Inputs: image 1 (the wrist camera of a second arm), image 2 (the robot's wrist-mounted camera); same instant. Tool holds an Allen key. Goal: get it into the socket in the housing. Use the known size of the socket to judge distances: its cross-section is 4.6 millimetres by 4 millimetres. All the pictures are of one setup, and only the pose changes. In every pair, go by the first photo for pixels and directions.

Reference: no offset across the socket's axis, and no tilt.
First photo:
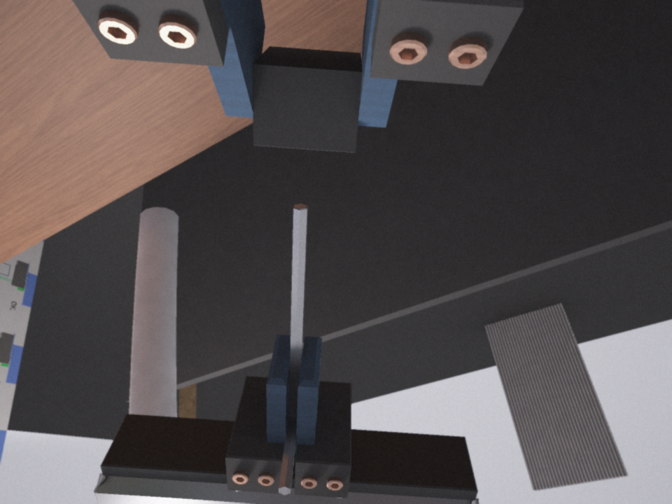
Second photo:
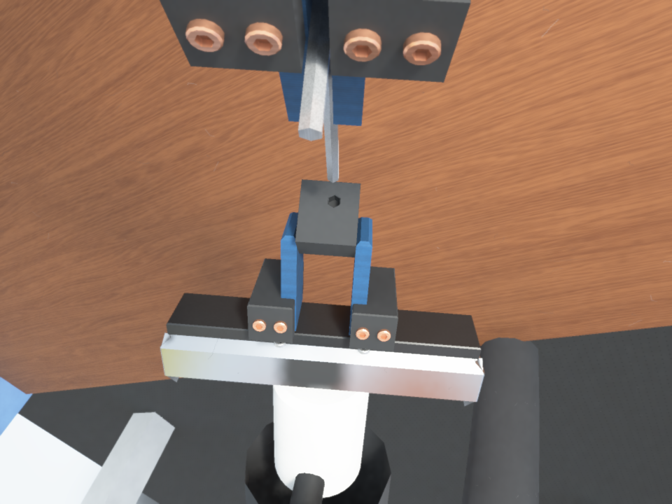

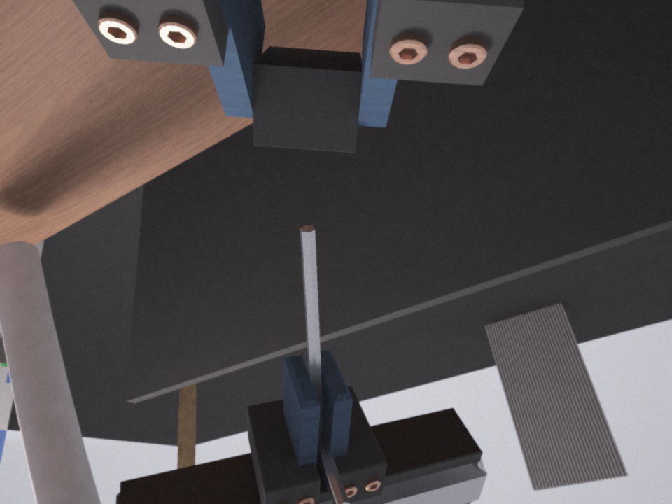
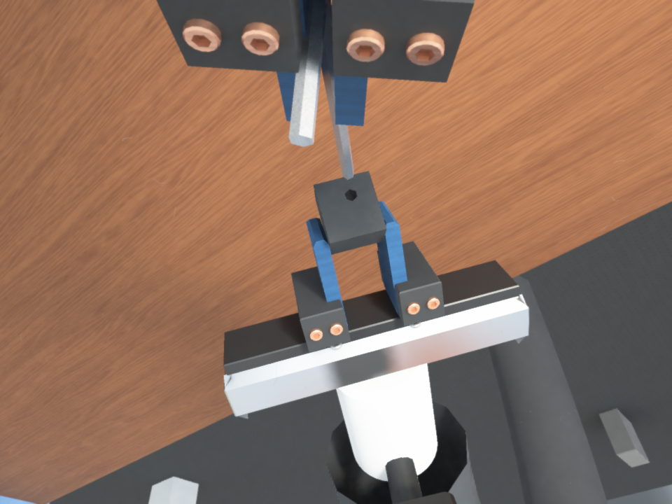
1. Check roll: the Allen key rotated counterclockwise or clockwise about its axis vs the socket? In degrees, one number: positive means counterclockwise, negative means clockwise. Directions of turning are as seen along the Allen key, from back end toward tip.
-20
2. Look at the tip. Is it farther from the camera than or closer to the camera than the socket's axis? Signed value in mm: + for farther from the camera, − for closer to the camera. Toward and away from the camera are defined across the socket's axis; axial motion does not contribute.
-2.8
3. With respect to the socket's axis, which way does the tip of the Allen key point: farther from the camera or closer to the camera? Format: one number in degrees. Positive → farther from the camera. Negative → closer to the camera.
0
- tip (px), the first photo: (307, 228)
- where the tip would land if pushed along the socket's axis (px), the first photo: (311, 130)

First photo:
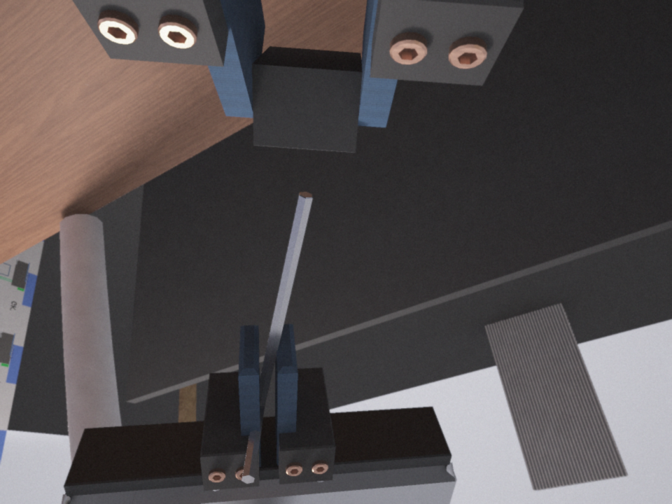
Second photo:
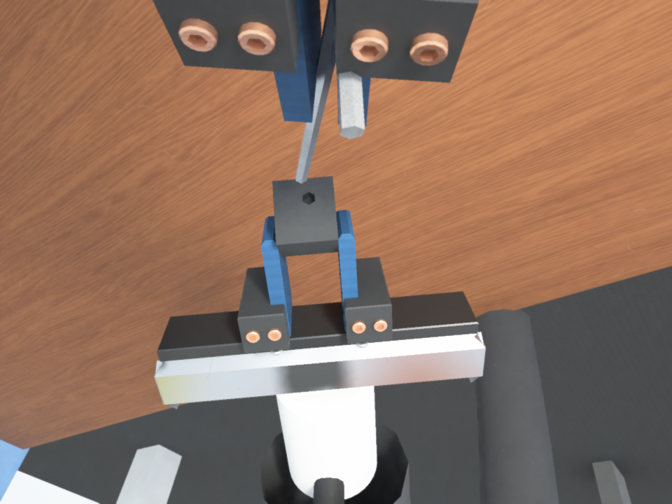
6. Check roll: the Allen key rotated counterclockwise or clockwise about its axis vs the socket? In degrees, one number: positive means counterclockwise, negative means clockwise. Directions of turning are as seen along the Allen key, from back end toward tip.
-2
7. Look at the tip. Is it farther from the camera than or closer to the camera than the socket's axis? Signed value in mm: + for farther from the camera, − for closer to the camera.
-0.1
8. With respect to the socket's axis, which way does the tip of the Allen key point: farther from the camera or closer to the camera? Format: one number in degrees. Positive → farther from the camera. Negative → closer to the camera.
-1
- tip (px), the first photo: (306, 194)
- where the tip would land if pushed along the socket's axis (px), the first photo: (308, 127)
